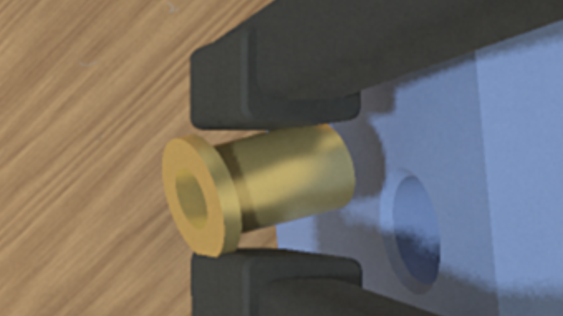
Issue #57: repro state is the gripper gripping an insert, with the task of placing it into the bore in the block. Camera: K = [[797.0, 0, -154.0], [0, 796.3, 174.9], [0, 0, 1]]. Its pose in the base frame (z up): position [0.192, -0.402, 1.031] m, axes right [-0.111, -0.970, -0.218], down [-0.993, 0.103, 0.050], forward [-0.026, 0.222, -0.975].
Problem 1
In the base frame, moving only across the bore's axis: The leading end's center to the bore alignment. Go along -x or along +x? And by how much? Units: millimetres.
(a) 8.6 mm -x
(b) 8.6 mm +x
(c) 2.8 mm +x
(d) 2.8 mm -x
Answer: a
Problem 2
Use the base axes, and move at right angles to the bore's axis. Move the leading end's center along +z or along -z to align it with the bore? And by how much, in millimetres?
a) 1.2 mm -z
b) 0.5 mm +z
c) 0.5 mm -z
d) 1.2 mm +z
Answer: d
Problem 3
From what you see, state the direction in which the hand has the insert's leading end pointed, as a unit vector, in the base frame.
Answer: [0.14, -0.97, -0.22]
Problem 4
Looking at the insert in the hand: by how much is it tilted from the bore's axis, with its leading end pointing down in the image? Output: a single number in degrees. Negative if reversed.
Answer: -10
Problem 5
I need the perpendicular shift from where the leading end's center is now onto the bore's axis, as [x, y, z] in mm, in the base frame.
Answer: [-8.6, 0.0, 1.2]
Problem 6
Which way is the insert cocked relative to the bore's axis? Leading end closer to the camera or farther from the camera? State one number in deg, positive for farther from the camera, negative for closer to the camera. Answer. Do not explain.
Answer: 12
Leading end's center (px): x=323, y=164
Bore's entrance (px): x=407, y=230
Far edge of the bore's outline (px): x=384, y=230
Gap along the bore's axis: 7.8 mm
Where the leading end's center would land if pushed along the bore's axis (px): x=396, y=157
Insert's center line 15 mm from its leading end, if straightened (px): x=191, y=177
